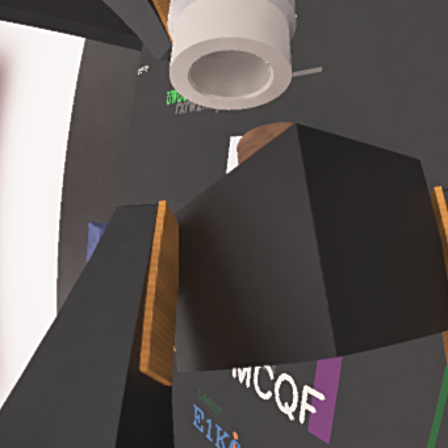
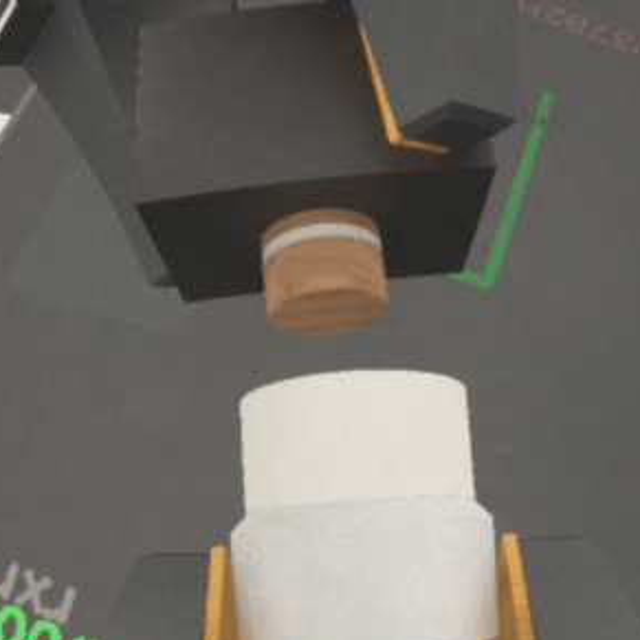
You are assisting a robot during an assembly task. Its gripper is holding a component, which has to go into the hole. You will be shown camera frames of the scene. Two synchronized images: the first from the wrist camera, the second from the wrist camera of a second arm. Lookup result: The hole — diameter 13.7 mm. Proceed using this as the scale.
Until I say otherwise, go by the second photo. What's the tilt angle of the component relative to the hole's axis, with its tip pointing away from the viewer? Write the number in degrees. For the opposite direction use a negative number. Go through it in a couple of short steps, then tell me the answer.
Tip at (328, 313)
30 mm back along its center line: (305, 96)
If it were straight, that would be at (317, 85)
The difference has a component of 10.0 px away from the viewer
At about 4.63 px/mm, that's 10.0 / 4.63 = 2.2 mm
Its back end leans asin(2.2 / 30) = 4° that way, so its tip points toward the viewer
Answer: -4
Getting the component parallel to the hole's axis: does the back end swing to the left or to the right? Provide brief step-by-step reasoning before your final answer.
Tip at (328, 313)
30 mm back along its center line: (305, 96)
If it were straight, that would be at (317, 85)
The difference has a component of 12.7 px to the left
At about 8.26 px/mm, that's 12.7 / 8.26 = 1.5 mm
Its back end leans asin(1.5 / 30) = 3° that way, so its tip points to the right
Answer: right
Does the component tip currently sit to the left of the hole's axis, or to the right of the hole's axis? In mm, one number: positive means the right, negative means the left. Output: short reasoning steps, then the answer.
Tip at (328, 313), hole at (353, 399)
Gap along the axis ≈ 11.2 mm
Pushed straight in, it lands at (334, 415)
Its miss has a component of 20.0 px to the left
Scale that way ≈ 10.17 px/mm
Offset = 20.0 / 10.17 = 2.0 mm
Answer: -2.0
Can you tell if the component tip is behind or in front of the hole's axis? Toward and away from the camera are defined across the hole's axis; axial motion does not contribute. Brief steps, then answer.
The second photo: tip at (328, 313), hole at (353, 399)
The first photo: tip at (275, 141), hole at (230, 77)
Let g be the gap along the axis, d the offset away from the second photo's camera, and s the offset to the right in the second photo
s ≈ -2.0 mm
In the second photo it looks 9.3 mm out along the axis: 0.98 g - 0.21 d = 9.3
In the first photo it looks 7.5 mm across the axis (right is positive): 0.84 d - 0.54 s = 7.5
Solving: g = 11.1 mm, d = 7.6 mm
Answer: behind
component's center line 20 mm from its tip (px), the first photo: (294, 261)
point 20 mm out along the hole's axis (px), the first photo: (230, 186)
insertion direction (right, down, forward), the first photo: [-0.07, -0.93, 0.37]
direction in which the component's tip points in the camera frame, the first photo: [-0.16, -0.92, 0.36]
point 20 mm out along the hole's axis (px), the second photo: (341, 206)
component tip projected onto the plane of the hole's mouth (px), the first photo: (272, 85)
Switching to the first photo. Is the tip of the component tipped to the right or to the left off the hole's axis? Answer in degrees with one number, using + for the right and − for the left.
-5
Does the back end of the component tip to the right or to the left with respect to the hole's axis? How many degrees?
5 deg right
